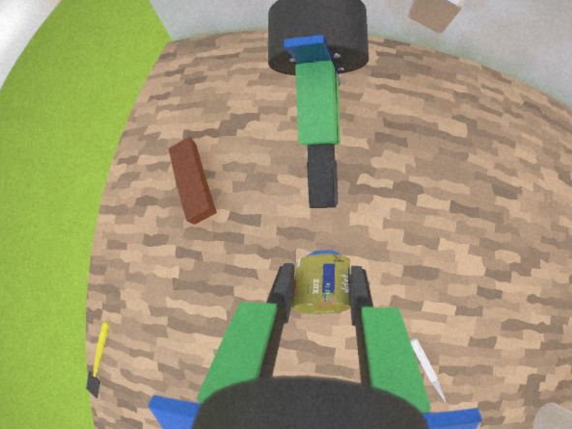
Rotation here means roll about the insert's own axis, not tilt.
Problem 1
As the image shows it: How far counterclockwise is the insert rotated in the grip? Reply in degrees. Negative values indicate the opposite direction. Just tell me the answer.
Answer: 9
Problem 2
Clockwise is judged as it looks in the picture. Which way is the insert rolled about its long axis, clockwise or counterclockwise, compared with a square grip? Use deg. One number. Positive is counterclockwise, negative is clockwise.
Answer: 9
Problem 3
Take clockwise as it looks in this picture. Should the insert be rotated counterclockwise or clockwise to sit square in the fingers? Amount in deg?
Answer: clockwise, 9°
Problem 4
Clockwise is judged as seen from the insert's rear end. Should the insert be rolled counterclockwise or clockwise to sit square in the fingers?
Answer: clockwise
